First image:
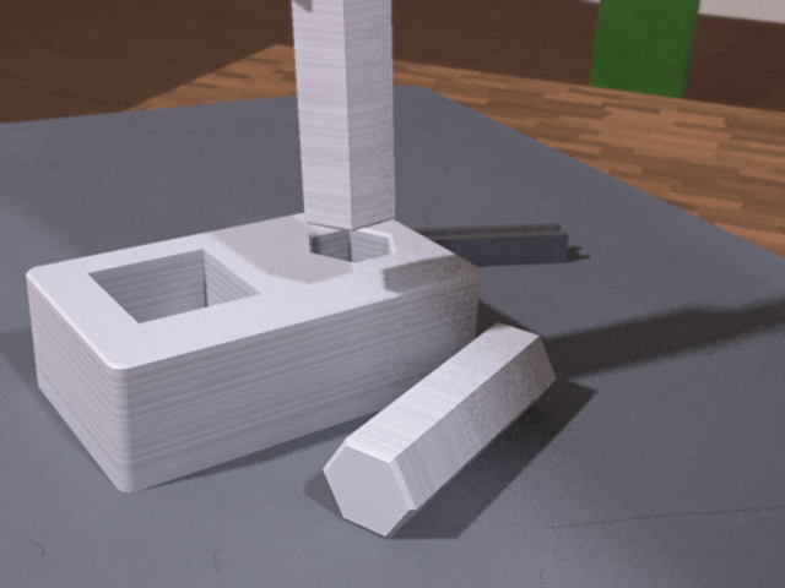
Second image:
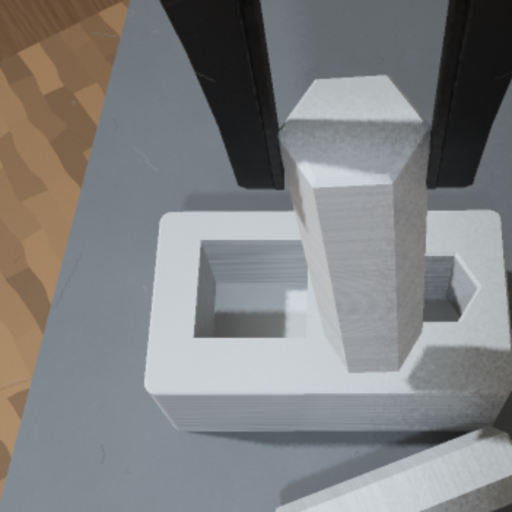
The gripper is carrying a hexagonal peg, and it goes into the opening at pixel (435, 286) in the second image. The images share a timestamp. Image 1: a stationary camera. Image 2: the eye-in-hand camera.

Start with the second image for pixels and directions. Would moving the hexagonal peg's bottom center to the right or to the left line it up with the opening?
Right

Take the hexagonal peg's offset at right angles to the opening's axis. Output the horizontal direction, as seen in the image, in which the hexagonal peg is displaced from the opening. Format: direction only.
left

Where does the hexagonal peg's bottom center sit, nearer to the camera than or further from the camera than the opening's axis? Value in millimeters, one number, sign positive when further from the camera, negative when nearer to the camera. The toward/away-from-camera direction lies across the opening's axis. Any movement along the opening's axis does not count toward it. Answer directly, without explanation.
-29

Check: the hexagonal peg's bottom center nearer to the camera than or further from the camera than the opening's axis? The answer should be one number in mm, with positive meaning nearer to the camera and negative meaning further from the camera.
29

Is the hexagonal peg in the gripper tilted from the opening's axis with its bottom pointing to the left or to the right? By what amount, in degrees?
4° right

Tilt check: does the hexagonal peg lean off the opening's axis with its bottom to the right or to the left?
Right
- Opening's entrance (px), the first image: (351, 243)
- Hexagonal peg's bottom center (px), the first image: (348, 213)
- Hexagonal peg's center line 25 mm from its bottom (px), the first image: (344, 113)
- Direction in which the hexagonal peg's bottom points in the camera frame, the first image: [0.02, 0.89, 0.45]
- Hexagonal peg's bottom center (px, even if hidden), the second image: (373, 335)
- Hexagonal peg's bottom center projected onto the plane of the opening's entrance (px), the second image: (371, 369)
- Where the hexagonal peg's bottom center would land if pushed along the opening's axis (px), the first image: (346, 293)

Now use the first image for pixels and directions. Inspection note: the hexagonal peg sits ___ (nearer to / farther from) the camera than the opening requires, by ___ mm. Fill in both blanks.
Nearer to, 32 mm
